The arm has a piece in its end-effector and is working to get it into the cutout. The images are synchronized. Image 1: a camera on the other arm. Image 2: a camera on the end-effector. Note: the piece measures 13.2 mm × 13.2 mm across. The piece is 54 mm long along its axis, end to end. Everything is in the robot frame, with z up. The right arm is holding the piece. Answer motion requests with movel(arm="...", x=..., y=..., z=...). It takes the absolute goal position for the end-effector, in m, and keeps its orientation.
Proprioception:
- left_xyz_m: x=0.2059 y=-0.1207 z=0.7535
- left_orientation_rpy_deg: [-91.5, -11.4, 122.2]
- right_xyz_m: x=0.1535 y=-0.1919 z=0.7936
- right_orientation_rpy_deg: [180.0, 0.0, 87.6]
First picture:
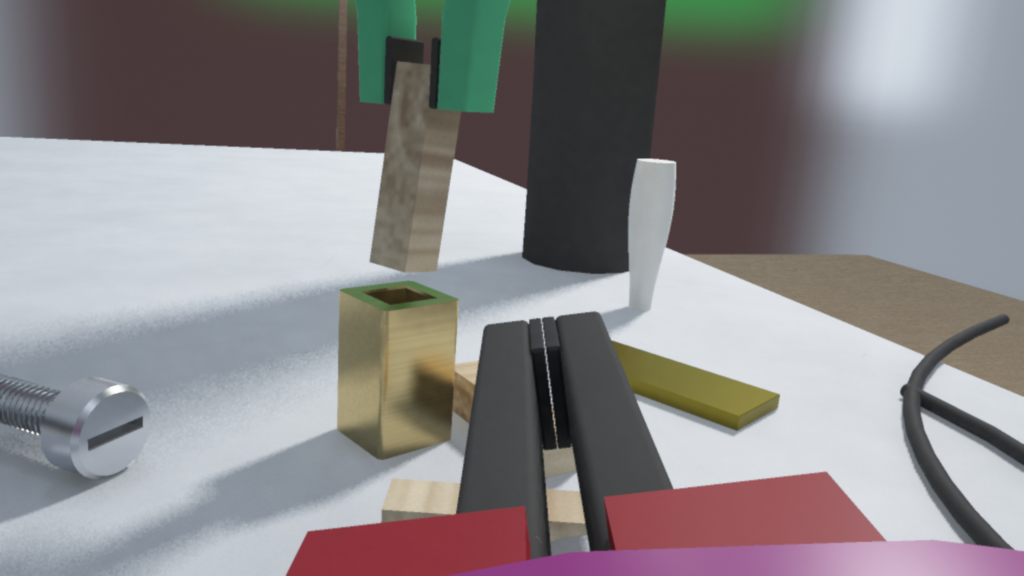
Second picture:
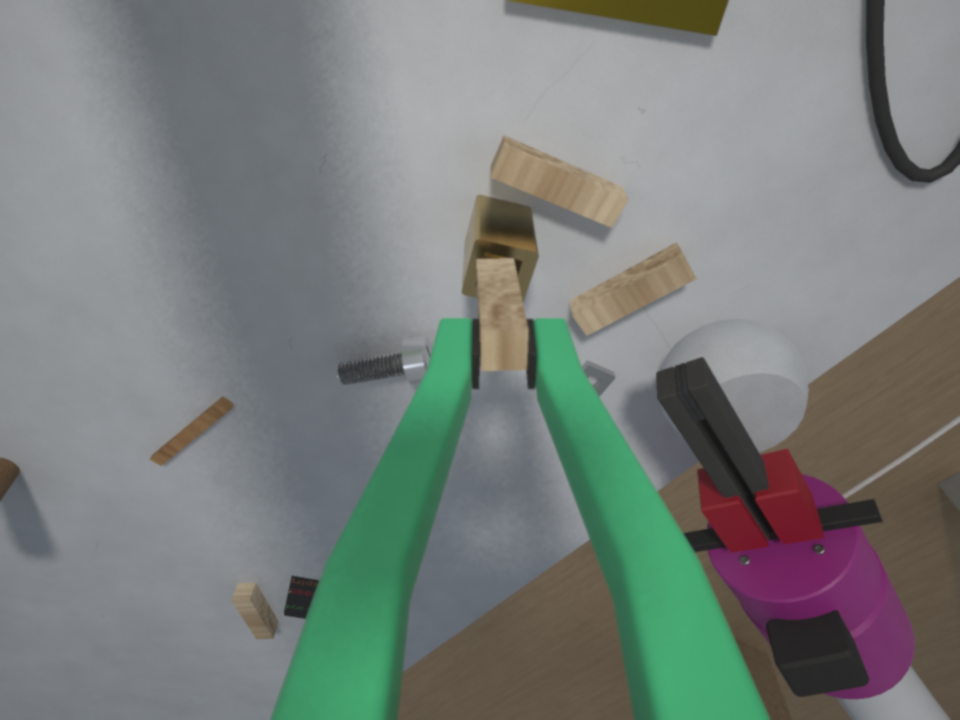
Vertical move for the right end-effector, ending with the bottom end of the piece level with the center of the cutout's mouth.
movel(arm="right", x=0.1535, y=-0.1919, z=0.7866)
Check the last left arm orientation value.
[-91.5, -11.4, 122.2]
